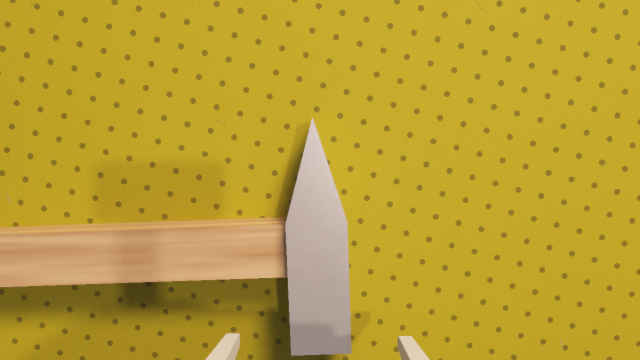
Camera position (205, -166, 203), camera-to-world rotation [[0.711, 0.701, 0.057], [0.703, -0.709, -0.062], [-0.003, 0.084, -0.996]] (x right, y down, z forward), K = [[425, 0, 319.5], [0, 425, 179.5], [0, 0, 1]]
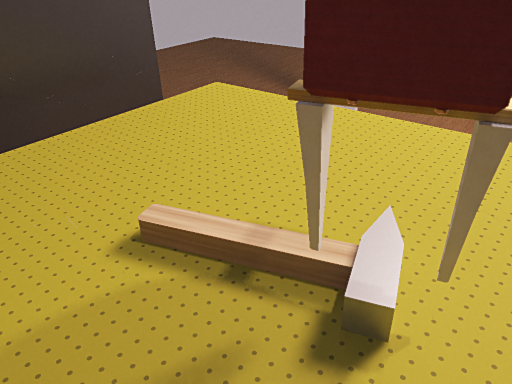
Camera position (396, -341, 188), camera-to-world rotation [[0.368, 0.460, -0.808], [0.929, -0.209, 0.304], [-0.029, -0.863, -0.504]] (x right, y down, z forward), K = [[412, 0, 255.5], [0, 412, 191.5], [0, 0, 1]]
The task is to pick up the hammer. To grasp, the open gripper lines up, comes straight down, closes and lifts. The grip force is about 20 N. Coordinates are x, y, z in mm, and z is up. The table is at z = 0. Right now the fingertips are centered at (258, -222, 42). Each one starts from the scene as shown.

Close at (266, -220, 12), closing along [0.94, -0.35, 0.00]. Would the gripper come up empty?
Yes.

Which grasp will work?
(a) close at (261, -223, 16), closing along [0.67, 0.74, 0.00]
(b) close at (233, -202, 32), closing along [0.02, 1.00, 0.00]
(a)

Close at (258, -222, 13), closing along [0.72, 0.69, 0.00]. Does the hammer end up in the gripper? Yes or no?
Yes

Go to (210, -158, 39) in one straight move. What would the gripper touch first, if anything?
Nothing
